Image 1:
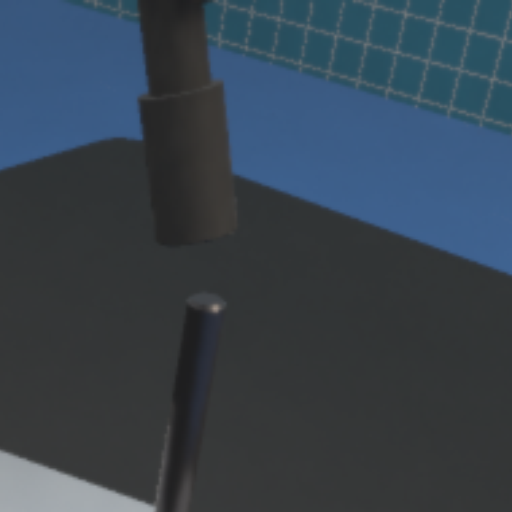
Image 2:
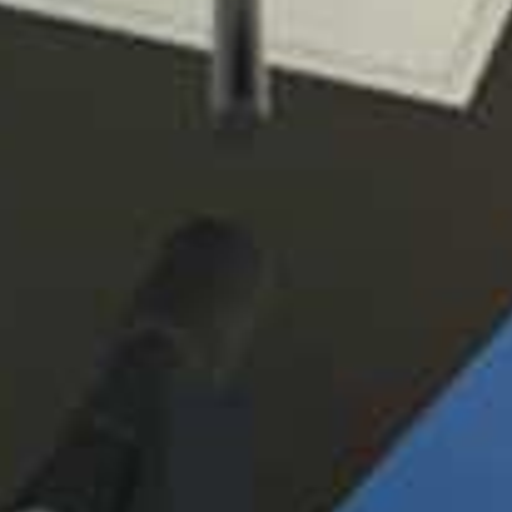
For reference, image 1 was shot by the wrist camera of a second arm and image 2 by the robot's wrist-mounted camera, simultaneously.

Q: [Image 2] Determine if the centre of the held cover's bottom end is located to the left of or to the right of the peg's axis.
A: Left
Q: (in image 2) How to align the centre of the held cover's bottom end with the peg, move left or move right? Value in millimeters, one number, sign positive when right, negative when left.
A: 2
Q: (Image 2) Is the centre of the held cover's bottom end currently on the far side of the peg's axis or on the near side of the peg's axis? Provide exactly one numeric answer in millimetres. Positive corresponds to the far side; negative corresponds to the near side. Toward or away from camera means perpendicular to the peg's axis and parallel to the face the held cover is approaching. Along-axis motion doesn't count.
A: 9
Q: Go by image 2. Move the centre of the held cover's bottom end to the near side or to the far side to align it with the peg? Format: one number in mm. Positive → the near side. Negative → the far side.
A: 9
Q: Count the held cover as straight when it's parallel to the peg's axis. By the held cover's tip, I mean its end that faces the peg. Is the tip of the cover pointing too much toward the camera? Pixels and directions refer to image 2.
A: No
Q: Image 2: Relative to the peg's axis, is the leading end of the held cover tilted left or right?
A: Right
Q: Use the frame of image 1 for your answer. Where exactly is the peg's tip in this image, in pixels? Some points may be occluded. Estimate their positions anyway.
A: (207, 299)
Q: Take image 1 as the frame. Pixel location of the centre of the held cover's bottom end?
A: (196, 235)
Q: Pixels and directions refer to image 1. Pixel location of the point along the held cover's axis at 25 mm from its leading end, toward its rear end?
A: (175, 51)
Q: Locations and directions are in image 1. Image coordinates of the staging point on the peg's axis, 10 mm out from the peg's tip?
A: (217, 236)
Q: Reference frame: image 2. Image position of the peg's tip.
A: (239, 126)
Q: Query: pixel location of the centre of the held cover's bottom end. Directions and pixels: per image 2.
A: (218, 269)
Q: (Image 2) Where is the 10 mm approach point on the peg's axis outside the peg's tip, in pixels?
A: (240, 179)
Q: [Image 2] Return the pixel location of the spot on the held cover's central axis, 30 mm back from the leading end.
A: (121, 429)
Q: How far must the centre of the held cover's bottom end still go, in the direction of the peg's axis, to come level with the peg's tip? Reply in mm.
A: 13 mm
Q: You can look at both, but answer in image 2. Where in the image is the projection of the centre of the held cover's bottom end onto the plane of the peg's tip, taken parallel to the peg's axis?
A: (218, 198)
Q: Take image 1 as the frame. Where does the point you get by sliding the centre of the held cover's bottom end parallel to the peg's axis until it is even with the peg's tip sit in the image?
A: (183, 319)
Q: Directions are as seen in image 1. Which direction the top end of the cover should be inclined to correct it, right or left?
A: It should be inclined to the right.
